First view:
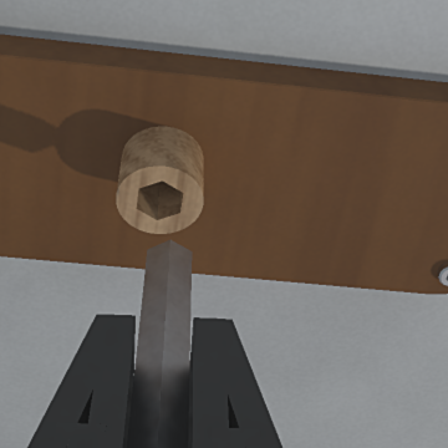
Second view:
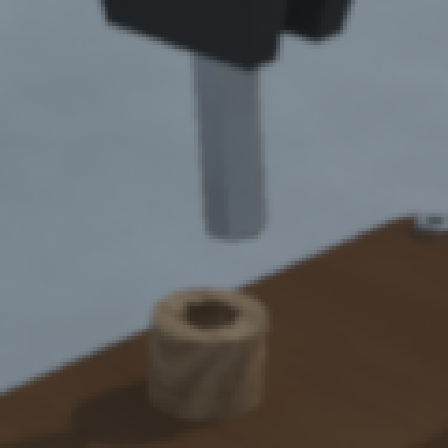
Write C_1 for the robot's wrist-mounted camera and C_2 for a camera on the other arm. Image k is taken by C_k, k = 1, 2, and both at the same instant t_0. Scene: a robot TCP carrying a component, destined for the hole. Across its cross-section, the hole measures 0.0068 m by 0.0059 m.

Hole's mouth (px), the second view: [208, 314]
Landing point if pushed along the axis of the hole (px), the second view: [232, 314]

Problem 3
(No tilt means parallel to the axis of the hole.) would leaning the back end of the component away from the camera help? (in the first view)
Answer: yes

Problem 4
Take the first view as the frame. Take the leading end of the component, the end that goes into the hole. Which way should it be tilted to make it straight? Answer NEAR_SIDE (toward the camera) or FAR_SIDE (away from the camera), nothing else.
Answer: NEAR_SIDE

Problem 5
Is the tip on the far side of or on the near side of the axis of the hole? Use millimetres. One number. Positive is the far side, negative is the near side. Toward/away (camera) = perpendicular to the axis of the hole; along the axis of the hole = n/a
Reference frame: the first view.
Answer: +2

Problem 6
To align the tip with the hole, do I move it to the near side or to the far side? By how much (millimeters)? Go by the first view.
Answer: Near side, 2 mm
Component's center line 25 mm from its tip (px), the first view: [159, 423]
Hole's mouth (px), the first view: [159, 200]

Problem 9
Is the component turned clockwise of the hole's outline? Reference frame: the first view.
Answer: No.

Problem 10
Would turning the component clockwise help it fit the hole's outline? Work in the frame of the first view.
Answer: Yes.
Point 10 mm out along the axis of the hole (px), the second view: [212, 219]
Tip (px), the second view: [236, 231]
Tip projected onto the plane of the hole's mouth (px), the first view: [171, 211]

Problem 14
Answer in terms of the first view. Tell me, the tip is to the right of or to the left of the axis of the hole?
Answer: Right

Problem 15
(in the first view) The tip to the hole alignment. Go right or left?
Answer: Left
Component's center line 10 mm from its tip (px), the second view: [229, 127]
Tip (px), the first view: [169, 259]
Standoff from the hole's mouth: 9 mm

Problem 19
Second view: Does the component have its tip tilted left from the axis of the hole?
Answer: No

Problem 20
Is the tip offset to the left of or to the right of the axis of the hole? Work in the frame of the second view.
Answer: Right

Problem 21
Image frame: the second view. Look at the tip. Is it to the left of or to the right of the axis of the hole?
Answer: Right
